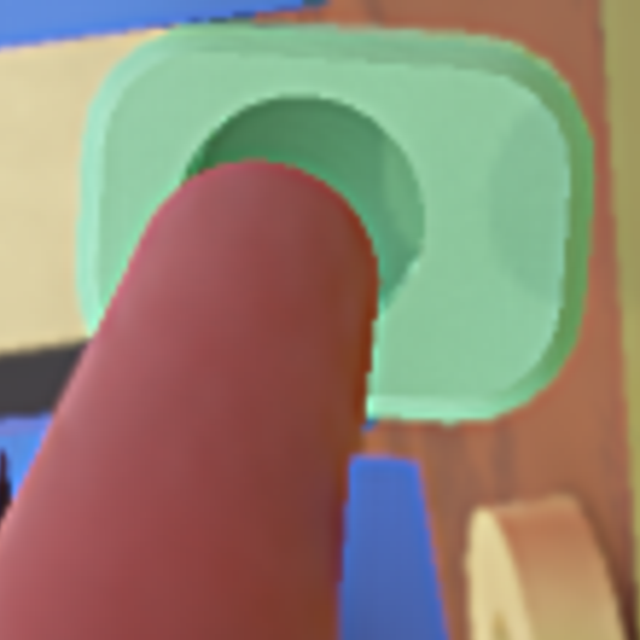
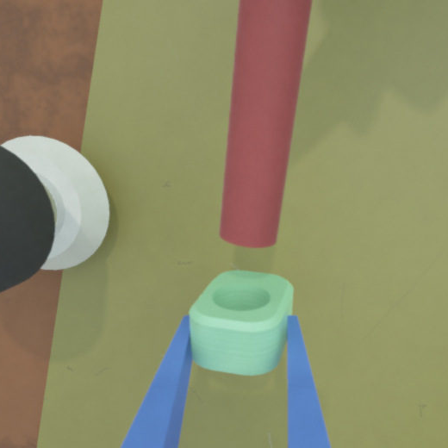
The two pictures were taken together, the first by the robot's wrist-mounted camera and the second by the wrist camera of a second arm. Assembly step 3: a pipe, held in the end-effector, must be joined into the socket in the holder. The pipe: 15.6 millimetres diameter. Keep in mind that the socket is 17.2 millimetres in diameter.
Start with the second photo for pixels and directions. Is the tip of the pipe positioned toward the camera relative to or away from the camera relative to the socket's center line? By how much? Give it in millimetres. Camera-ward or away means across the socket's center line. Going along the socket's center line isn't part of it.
Toward, 1.9 mm
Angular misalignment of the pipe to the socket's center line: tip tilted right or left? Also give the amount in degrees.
Left, 6°
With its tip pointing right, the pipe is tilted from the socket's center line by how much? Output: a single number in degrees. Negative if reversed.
-6
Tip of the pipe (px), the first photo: (256, 282)
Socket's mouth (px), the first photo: (300, 220)
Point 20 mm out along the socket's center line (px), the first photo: (279, 252)
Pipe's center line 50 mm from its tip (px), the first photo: (192, 505)
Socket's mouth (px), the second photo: (241, 296)
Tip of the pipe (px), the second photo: (248, 236)
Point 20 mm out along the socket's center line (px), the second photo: (241, 231)
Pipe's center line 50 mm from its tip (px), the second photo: (273, 21)
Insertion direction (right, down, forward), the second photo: [-0.05, 0.88, 0.48]
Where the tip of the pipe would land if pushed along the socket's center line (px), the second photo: (247, 299)
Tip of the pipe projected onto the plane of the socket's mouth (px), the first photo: (278, 249)
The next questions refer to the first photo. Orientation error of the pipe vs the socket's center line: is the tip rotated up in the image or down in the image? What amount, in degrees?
Up, 6°
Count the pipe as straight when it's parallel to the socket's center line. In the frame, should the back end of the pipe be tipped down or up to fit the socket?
up
